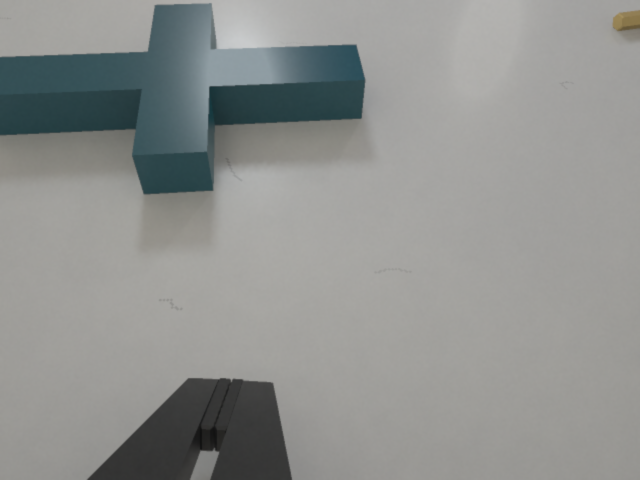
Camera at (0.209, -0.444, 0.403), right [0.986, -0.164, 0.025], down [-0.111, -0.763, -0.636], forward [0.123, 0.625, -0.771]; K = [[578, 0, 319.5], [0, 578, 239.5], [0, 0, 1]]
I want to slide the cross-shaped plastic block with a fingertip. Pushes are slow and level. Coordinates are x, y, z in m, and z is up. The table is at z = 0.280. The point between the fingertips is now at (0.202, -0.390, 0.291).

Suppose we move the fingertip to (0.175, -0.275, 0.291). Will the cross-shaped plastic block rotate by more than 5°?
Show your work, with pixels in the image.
The push goes from (231, 388) to (124, 73).
In the image, it goes mostly up.
The center of mass is at (181, 88). Projected to the push's height, it's at (179, 80).
The push's line passes left of the center of mass.
Pushing up, left of the center of mass, turns it clockwise.
Answer: Yes
